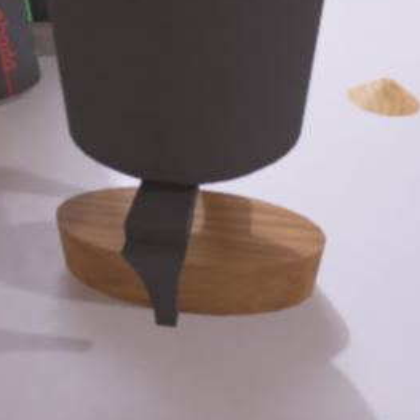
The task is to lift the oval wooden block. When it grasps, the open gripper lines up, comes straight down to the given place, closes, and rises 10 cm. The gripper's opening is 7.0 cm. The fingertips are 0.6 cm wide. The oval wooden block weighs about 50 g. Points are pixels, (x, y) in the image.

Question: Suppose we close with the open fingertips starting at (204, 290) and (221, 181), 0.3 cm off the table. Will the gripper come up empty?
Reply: Yes.
